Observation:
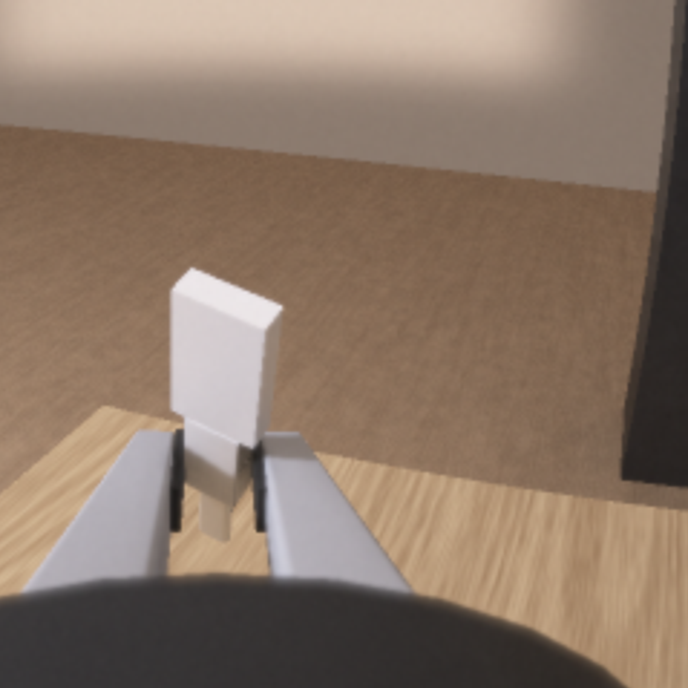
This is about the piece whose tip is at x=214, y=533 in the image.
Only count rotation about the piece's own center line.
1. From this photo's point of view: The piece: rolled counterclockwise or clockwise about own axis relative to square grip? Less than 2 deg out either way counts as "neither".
Clockwise
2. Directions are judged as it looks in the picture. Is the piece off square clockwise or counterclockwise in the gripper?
Clockwise
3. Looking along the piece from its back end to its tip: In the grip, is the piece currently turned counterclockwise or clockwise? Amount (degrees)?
30 deg clockwise
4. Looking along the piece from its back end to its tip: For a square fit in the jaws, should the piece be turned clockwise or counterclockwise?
Counterclockwise
